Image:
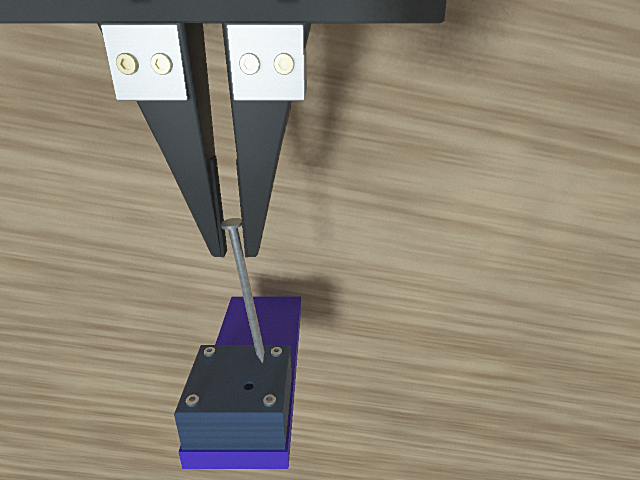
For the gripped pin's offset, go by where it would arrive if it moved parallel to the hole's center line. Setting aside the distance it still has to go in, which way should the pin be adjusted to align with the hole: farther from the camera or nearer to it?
Farther

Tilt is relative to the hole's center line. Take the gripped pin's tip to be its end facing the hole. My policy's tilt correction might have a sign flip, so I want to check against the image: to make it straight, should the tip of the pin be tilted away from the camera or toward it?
The tip should be tilted away from the camera.

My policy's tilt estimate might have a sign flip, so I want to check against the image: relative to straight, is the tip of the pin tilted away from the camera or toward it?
The tip is tilted toward the camera.

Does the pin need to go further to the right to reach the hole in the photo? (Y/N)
N

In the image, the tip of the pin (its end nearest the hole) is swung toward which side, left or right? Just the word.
right

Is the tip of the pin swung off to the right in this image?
Yes.

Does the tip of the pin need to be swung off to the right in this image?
No.
